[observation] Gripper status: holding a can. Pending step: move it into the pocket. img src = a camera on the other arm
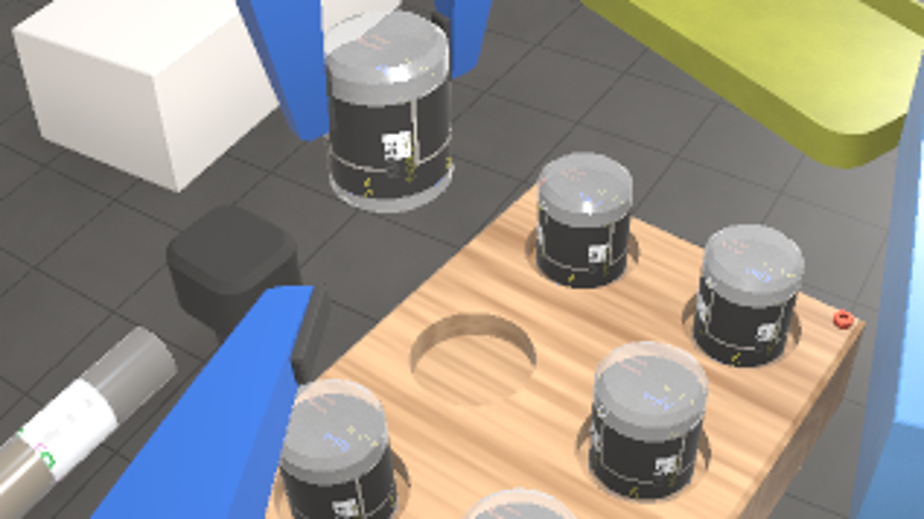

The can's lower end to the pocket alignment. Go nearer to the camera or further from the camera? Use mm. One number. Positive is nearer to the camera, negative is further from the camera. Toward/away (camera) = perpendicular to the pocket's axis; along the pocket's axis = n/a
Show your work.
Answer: Bottom at (391, 179), pocket at (472, 357)
Gap along the axis ≈ 68.6 mm
Pushed straight in, it lands at (412, 388)
Its miss has a component of 26.4 px nearer to the camera
Scale that way ≈ 2.86 px/mm
Offset = 26.4 / 2.86 = 9.2 mm
So: -9.2
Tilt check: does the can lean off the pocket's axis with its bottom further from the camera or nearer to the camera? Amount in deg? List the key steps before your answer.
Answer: Bottom at (391, 179)
30 mm back along its center line: (382, 61)
If it were straight, that would be at (382, 61)
The difference has a component of 0.0 px nearer to the camera
At about 2.67 px/mm, that's 0.0 / 2.67 = 0.0 mm
Its rear end leans asin(0.0 / 30) = 0° that way
So: 0 degrees
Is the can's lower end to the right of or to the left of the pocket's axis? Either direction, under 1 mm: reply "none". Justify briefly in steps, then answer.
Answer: Bottom at (391, 179), pocket at (472, 357)
Gap along the axis ≈ 68.6 mm
Pushed straight in, it lands at (412, 388)
Its miss has a component of 62.0 px to the left
Scale that way ≈ 3.82 px/mm
Offset = 62.0 / 3.82 = 16.2 mm
So: Left
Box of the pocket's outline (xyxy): [409, 312, 535, 406]
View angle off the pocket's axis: 42 degrees
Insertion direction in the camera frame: [-0.06, 0.75, 0.66]
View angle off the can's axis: 52 degrees
